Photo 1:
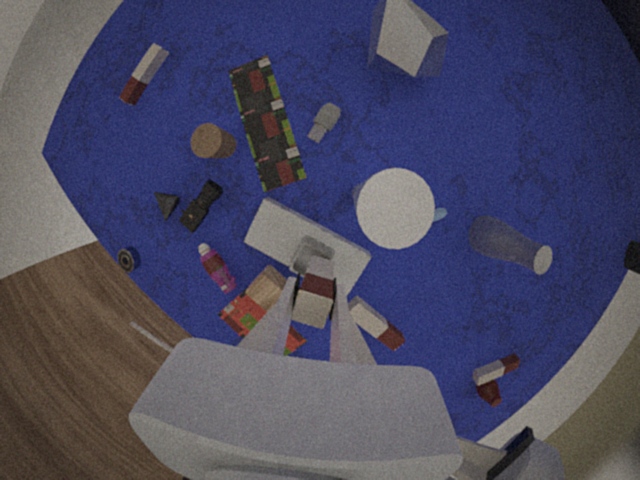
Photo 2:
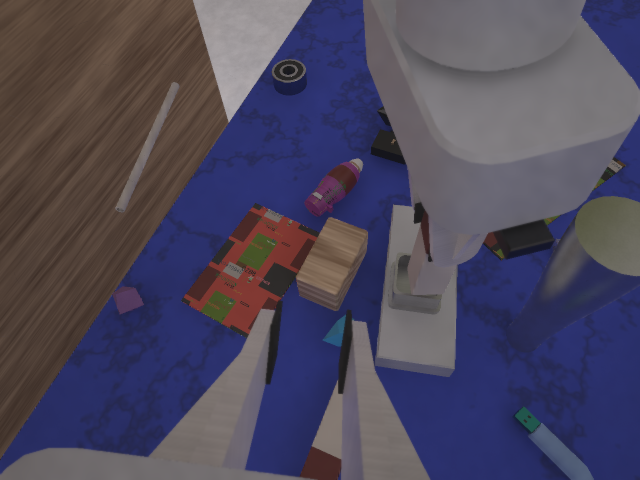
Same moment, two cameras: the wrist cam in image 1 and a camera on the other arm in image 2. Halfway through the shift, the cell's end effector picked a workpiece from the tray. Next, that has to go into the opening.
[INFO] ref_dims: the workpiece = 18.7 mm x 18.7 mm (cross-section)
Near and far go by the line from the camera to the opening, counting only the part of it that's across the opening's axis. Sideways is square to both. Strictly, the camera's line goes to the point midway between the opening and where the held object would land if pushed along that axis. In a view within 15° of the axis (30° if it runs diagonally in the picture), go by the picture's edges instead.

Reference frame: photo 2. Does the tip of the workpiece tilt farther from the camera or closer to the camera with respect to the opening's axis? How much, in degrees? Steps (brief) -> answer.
If it were straight, the workpiece would be seen about 27° from end-on
It's seen about 30° from end-on
Its rear end leans 30 - 27 = 3° farther from the camera, so its tip points closer to the camera
Answer: 3° closer

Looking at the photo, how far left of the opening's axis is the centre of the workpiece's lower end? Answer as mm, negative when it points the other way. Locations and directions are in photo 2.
-4.5

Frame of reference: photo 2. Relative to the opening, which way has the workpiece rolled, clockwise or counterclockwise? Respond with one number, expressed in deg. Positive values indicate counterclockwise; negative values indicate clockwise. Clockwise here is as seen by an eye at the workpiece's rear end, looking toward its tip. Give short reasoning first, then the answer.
Across its tip, its midline runs from (410, 280) to (440, 279)
Matched to the opening, that would run from (409, 278) to (440, 282)
So it's rolled about 12° counterclockwise
Answer: 12

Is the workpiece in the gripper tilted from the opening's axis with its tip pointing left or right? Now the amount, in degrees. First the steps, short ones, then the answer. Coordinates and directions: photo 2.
Tip at (425, 280)
10 mm back along its center line: (428, 272)
If it were straight, that would be at (427, 272)
The difference has a component of 0.4 px right
At about 1.85 px/mm, that's 0.4 / 1.85 = 0.2 mm
Its rear end leans asin(0.2 / 10) = 1° that way, so its tip points left
Answer: 1° left

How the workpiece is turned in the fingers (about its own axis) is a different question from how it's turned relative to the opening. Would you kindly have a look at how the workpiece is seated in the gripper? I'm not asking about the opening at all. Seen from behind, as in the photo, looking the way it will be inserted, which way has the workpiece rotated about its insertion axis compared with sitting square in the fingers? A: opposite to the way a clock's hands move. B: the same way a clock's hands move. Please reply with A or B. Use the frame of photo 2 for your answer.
B

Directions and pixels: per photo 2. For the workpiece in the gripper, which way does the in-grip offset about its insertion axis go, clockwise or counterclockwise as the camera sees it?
clockwise

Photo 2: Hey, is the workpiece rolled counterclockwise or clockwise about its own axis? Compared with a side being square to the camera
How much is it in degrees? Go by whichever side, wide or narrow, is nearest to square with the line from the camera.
27° counterclockwise

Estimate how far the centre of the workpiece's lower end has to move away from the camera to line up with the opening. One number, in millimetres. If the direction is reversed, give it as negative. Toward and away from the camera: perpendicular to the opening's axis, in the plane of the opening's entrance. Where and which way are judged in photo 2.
6.9

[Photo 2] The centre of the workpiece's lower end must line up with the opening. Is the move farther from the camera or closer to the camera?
Farther
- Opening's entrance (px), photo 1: (310, 263)
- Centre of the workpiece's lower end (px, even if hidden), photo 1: (320, 268)
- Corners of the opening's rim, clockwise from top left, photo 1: (304, 243), (331, 257), (317, 282), (290, 268)
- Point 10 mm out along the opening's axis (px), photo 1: (310, 267)
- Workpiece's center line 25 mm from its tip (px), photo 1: (318, 279)
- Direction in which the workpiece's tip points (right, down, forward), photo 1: [0.06, -0.19, 0.98]
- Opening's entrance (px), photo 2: (418, 275)
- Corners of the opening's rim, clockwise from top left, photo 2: (399, 254), (441, 259), (439, 297), (395, 291)
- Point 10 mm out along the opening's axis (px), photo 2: (421, 267)
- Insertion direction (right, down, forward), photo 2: [0.05, 0.51, 0.86]
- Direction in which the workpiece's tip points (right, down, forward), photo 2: [0.01, 0.54, 0.84]
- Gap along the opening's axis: 9.6 mm
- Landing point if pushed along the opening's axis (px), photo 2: (422, 287)
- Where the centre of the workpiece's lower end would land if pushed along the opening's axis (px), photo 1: (320, 264)

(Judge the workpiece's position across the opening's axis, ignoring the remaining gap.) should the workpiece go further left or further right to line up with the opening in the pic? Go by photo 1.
further left
